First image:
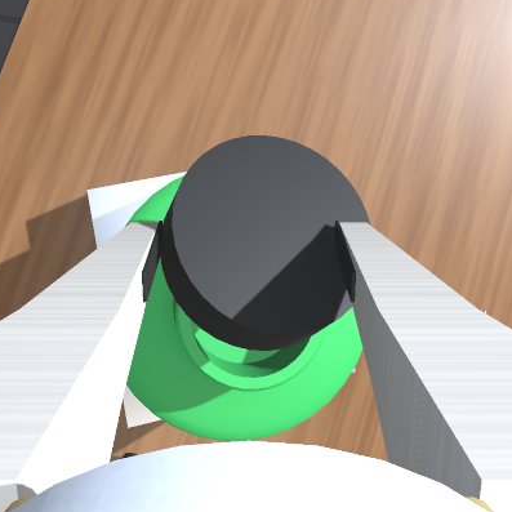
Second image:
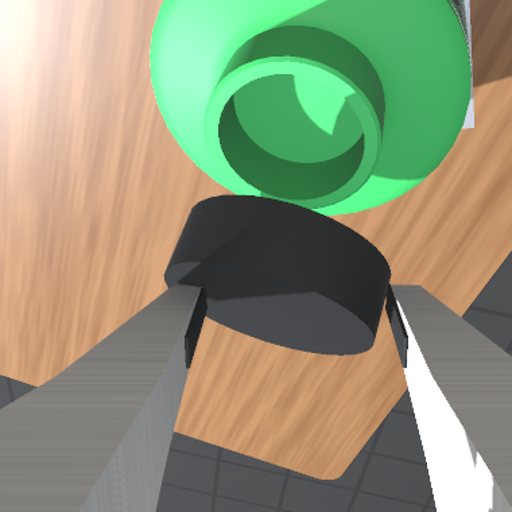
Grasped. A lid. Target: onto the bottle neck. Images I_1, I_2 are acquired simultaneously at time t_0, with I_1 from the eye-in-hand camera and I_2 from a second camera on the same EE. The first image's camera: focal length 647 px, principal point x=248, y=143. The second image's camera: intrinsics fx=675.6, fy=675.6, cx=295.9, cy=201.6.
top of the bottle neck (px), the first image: x=254, y=311
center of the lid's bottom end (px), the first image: x=256, y=251
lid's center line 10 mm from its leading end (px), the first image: x=269, y=236
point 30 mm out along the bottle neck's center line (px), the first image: x=275, y=333
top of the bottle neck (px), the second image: x=290, y=141
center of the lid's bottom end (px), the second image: x=288, y=249
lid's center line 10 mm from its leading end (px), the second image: x=275, y=290
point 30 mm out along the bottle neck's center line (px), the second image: x=265, y=223
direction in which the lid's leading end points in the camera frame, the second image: [0.29, -0.85, 0.44]
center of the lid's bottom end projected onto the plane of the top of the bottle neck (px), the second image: x=300, y=200
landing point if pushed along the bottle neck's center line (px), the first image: x=245, y=246

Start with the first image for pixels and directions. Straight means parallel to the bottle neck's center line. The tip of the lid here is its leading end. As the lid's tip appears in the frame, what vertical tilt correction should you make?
Tip tilted up

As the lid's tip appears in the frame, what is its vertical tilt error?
Tip tilted down

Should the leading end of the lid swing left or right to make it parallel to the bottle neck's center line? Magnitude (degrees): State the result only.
9 degrees right

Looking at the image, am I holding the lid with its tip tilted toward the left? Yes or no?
Yes

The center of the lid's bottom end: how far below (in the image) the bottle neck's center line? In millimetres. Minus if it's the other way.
-17.1

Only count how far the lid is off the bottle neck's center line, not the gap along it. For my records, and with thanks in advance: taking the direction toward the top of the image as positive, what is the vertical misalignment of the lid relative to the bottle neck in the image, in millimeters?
+17.1 mm

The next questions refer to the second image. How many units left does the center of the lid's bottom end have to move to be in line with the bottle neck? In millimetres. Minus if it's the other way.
+6.0

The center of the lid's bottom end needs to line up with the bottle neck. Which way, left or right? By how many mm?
6.0 mm left
